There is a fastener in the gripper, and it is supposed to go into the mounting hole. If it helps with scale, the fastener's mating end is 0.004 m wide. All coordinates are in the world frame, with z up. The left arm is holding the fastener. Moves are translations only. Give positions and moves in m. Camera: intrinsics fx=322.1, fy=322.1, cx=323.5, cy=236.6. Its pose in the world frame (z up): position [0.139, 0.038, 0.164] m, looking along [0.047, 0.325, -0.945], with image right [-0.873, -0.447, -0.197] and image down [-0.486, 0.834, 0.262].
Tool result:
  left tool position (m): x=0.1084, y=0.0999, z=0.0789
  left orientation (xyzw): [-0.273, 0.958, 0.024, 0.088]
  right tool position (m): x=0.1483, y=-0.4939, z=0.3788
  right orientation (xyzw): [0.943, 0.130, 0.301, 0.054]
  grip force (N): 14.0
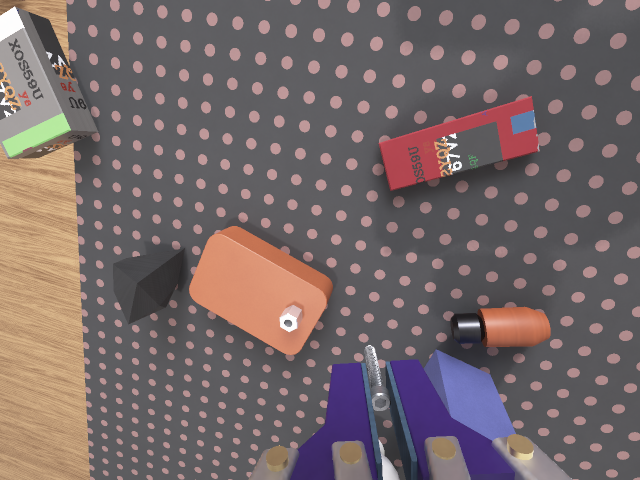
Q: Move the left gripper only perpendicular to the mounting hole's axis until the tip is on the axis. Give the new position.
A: x=0.1391, y=0.1316, z=0.0789
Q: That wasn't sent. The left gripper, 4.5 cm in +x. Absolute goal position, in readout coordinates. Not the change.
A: x=0.1534, y=0.0999, z=0.0789
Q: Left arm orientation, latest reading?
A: [-0.273, 0.958, 0.024, 0.088]
